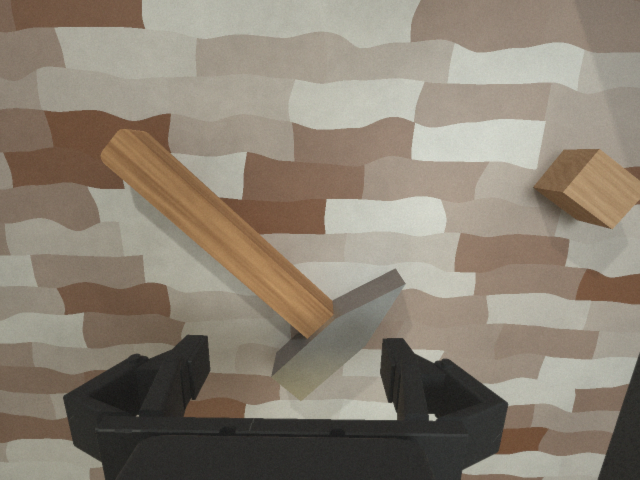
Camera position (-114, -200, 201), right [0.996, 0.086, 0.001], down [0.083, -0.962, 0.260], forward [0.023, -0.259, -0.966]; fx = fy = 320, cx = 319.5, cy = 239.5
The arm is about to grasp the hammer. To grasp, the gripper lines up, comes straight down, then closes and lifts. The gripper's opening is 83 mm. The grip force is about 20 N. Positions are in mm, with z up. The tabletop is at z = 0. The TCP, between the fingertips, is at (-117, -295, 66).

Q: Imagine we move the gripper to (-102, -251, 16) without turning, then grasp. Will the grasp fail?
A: Yes
